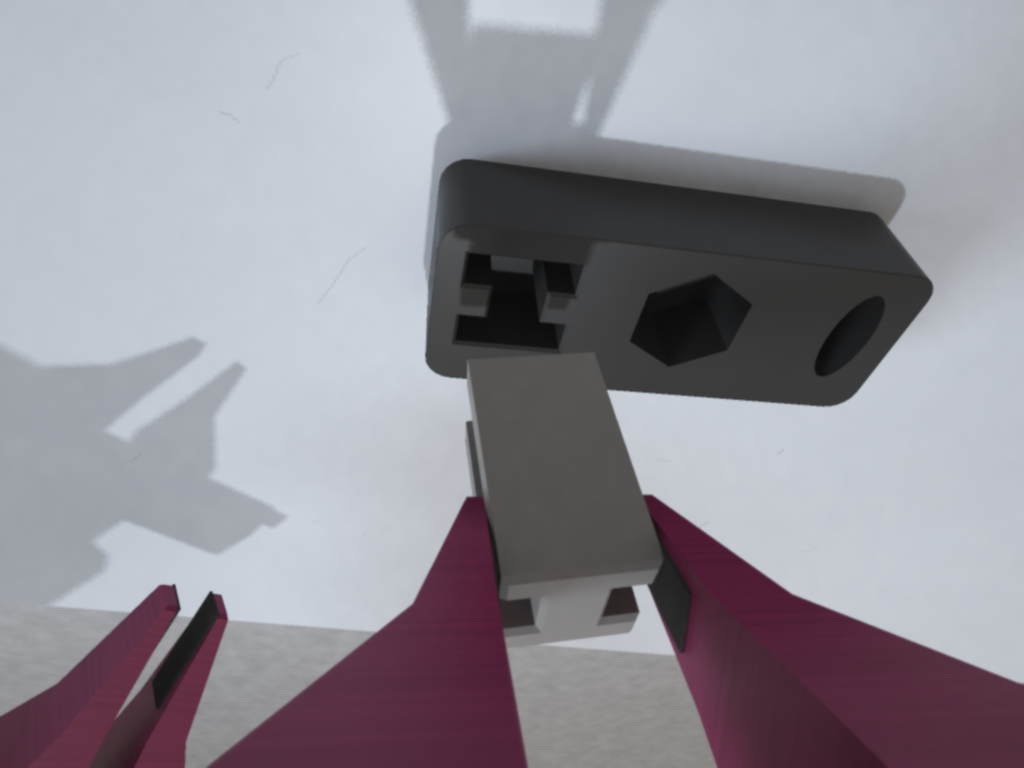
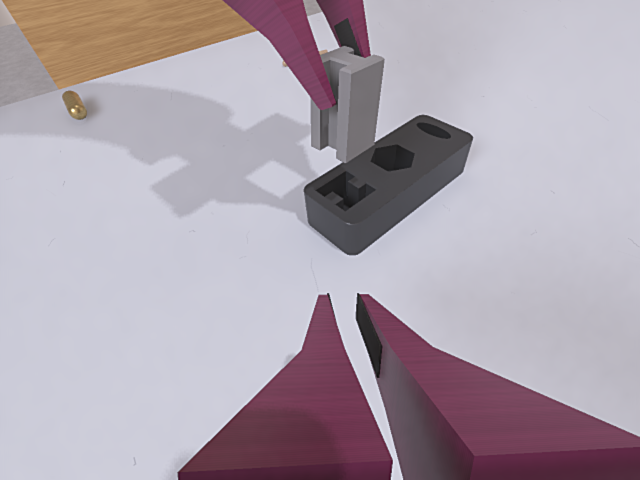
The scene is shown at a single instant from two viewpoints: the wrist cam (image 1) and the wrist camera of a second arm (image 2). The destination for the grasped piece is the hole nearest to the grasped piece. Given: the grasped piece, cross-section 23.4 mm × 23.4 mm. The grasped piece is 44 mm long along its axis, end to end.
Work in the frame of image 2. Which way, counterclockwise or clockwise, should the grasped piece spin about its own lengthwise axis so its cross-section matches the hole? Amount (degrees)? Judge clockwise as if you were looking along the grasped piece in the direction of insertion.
6 deg clockwise

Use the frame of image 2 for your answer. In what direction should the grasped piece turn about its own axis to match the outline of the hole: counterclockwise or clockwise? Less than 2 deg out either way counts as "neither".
Clockwise

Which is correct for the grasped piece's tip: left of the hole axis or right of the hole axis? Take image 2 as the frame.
Left

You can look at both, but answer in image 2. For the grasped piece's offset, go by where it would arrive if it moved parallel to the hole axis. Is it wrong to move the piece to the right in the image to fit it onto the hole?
No

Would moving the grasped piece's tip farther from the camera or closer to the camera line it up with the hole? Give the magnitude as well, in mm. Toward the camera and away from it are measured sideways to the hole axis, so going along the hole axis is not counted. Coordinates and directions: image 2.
0.6 mm closer

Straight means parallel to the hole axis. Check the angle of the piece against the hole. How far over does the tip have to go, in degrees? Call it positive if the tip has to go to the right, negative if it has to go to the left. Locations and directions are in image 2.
+4°

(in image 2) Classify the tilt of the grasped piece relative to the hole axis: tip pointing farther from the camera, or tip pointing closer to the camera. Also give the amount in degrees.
4 deg closer

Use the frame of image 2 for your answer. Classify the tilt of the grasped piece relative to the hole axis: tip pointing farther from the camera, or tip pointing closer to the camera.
Closer
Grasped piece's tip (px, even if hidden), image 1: (525, 395)
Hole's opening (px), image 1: (517, 306)
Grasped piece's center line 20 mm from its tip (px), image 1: (544, 479)
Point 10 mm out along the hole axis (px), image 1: (520, 336)
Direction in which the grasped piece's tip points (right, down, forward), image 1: [-0.15, -0.72, 0.67]
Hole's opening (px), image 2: (345, 188)
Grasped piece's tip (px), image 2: (342, 147)
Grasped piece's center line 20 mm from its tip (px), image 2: (344, 110)
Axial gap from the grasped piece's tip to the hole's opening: 28.5 mm
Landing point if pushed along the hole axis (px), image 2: (343, 188)
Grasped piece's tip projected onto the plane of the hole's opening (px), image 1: (516, 302)
